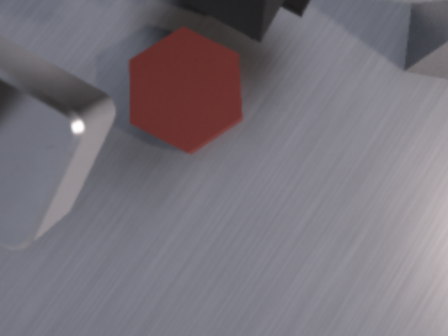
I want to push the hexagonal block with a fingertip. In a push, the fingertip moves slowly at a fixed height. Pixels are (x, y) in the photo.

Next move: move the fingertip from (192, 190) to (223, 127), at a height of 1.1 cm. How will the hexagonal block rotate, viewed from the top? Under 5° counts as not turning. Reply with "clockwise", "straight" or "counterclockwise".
counterclockwise
